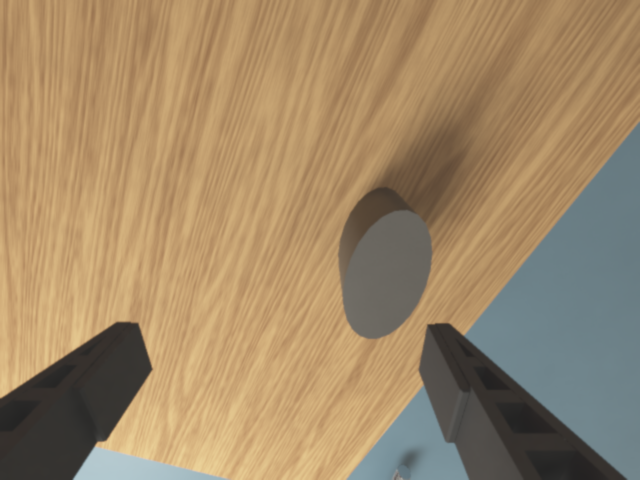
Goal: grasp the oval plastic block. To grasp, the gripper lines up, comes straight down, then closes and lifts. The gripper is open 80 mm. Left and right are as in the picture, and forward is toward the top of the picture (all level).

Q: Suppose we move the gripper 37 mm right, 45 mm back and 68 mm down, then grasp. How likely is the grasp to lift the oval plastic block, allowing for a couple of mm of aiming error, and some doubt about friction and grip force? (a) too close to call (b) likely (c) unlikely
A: a

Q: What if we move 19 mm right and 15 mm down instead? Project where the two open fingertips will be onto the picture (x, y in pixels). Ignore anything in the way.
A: (228, 314) and (466, 315)

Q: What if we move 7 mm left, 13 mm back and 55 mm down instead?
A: (201, 282) and (367, 283)
